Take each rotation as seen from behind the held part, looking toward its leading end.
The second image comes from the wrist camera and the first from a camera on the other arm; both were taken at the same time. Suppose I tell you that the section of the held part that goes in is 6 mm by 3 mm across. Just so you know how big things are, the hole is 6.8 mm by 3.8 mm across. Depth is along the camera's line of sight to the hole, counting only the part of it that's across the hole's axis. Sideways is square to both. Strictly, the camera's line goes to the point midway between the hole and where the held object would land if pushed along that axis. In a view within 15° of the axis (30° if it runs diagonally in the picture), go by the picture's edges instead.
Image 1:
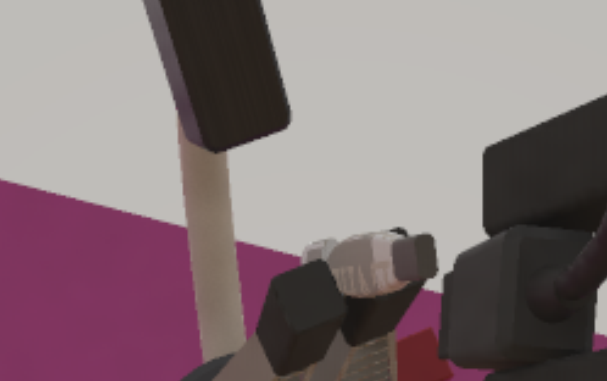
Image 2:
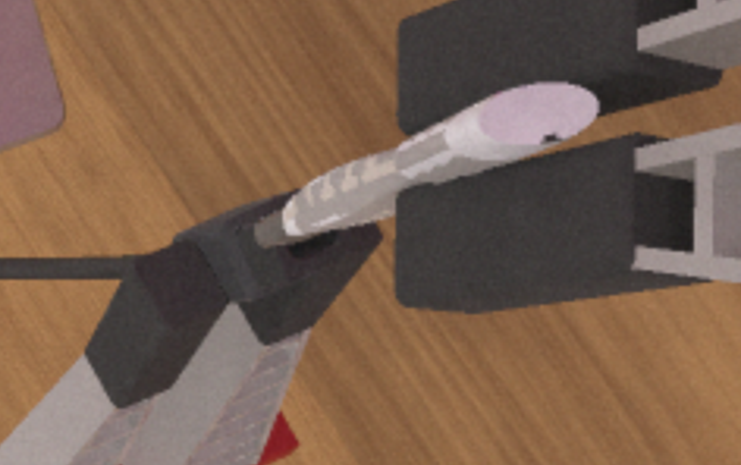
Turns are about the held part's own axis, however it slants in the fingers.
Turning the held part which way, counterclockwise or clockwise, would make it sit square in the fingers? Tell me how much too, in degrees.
Clockwise, 12 degrees

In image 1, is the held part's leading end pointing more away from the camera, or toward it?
Toward

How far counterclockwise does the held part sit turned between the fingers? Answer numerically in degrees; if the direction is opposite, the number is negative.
+12

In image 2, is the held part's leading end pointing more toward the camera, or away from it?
Away
